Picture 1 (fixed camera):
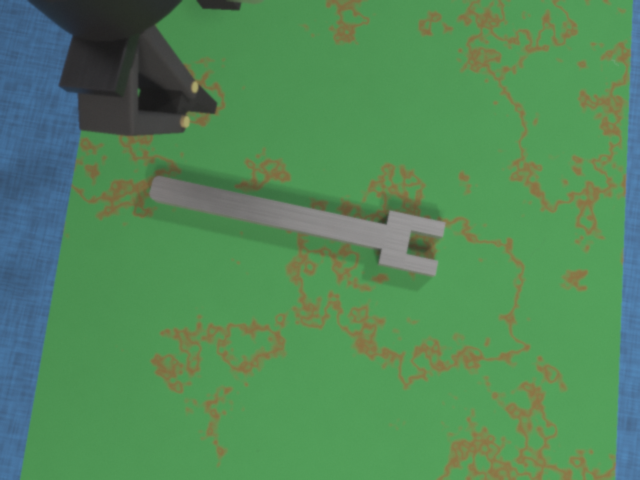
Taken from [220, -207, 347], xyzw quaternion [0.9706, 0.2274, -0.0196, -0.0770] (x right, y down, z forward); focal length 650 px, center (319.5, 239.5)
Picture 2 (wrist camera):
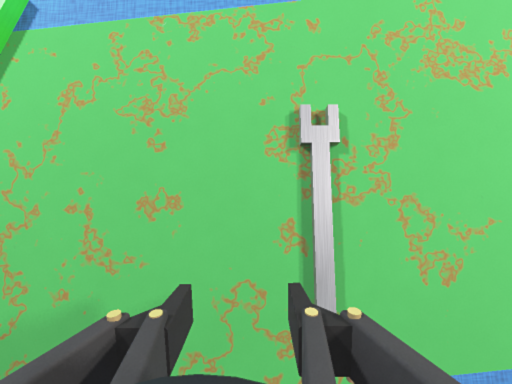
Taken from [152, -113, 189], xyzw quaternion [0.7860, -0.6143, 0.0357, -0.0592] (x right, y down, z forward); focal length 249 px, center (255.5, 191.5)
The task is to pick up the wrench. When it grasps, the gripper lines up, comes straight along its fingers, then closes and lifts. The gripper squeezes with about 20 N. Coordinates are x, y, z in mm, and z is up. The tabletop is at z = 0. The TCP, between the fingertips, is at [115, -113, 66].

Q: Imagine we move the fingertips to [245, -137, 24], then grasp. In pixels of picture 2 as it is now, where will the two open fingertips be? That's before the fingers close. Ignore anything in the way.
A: [291, 106] and [356, 104]

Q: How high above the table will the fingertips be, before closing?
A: 24 mm

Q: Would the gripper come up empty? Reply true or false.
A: true

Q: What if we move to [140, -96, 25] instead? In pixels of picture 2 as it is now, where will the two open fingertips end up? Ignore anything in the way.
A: [195, 239] and [264, 238]

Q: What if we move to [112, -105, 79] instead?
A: [164, 314] and [270, 313]

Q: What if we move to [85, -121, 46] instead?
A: [200, 354] and [285, 353]

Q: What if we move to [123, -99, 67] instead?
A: [167, 279] and [262, 278]
